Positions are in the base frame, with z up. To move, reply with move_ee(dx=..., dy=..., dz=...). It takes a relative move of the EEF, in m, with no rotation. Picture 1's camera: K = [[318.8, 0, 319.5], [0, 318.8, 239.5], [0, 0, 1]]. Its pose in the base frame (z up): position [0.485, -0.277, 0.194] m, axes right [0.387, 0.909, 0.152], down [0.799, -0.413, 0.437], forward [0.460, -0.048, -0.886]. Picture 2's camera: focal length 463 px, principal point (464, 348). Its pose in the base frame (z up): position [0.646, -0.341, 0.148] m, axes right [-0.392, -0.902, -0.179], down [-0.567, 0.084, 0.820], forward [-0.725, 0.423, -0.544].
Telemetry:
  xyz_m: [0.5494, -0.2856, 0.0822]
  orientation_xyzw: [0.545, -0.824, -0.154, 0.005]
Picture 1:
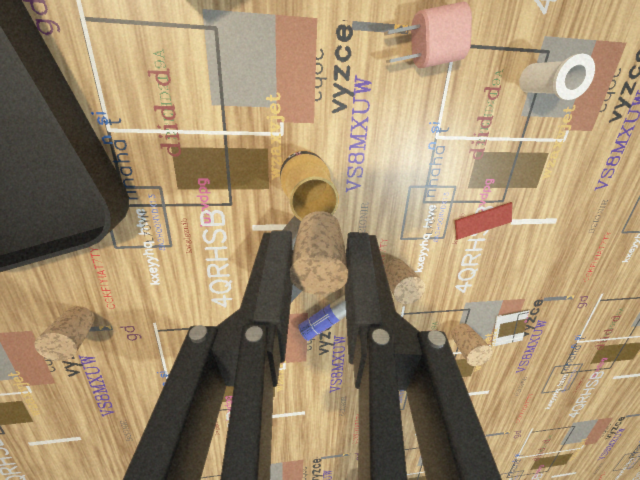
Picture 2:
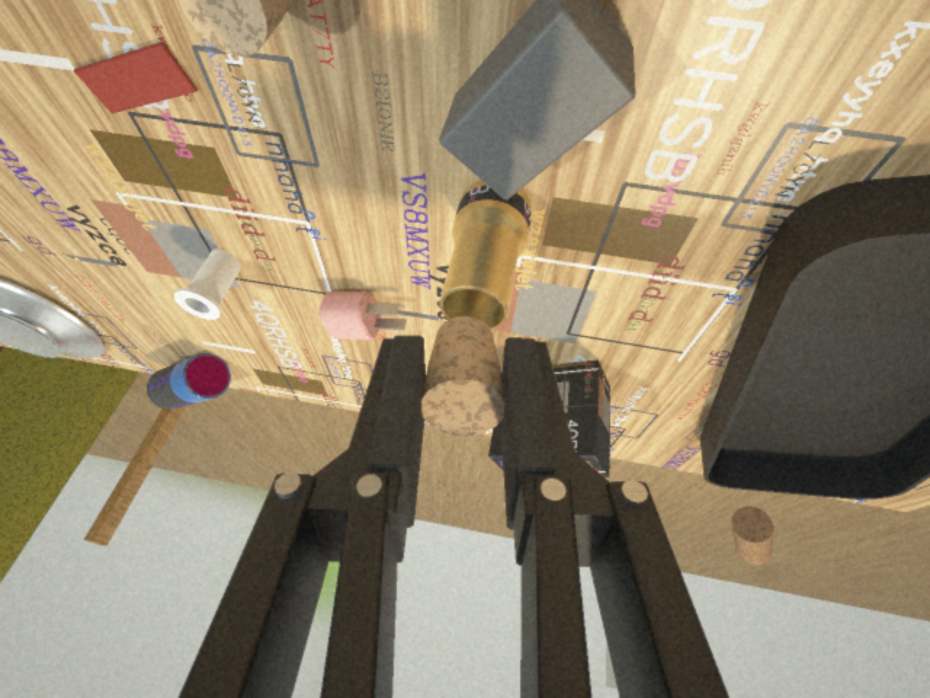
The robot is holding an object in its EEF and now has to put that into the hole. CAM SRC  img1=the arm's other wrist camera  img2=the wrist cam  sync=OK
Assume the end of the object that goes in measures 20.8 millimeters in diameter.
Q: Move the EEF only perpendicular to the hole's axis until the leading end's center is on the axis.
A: move_ee(dx=-0.0059, dy=0.0025, dz=0.0000)
